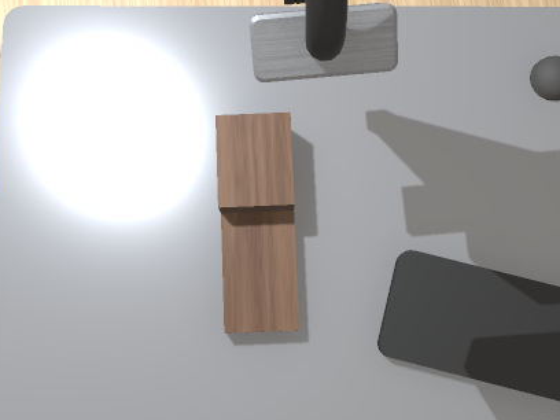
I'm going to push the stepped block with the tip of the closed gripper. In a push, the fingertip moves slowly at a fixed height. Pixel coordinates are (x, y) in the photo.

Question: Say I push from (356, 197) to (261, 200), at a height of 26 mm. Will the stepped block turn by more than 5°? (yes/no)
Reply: no

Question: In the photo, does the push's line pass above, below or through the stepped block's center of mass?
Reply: Through it

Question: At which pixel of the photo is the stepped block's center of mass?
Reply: (257, 203)

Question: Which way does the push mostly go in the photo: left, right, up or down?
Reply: left
